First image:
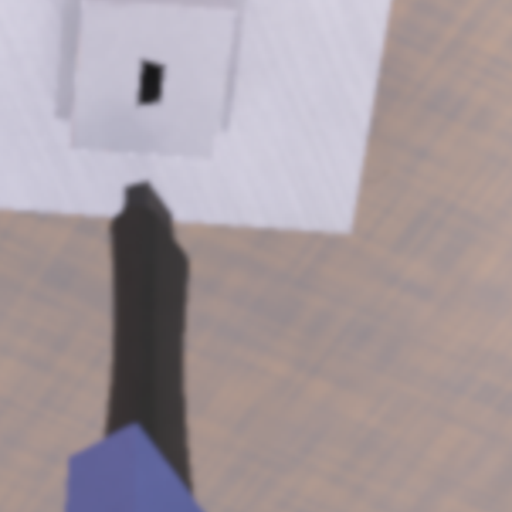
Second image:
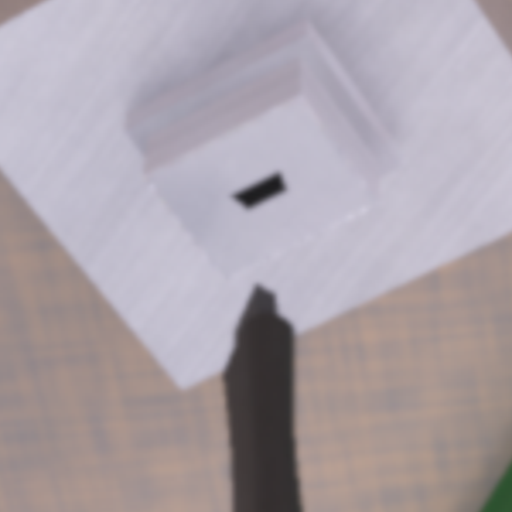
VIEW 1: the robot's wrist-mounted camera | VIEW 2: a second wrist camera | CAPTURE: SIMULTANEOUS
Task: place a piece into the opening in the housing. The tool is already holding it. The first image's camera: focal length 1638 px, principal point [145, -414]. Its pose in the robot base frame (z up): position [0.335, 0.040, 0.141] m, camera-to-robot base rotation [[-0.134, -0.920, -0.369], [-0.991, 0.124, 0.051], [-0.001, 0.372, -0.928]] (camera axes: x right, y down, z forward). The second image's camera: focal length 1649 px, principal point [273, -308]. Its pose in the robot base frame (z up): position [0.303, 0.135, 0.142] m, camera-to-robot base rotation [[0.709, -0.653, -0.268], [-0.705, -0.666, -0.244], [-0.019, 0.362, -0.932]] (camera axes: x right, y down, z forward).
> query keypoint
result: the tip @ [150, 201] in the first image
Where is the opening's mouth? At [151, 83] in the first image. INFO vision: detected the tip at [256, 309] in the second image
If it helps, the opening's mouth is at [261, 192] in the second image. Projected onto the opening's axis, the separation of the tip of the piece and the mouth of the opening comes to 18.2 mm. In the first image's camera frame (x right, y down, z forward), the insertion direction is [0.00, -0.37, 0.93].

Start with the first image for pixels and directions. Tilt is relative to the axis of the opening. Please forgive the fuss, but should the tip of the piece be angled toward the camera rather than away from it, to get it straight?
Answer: Yes
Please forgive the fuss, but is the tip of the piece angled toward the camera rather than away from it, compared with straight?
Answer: No
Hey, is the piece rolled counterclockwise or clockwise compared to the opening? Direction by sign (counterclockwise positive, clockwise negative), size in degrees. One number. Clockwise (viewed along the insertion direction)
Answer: +36.8
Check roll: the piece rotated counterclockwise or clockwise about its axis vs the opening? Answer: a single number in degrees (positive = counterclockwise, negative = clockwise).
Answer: +36.8
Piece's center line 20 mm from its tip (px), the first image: [148, 349]
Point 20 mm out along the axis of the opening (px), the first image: [151, 215]
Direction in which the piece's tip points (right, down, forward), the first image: [0.01, -0.29, 0.96]
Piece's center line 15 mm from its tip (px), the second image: [261, 418]
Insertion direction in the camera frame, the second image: [0.02, -0.36, 0.93]
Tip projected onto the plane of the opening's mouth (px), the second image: [260, 191]
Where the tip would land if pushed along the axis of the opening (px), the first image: [150, 83]
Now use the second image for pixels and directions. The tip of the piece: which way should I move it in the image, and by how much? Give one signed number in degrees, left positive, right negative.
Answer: -3.4°
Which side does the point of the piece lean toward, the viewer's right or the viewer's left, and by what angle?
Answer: The viewer's left, 3.4°
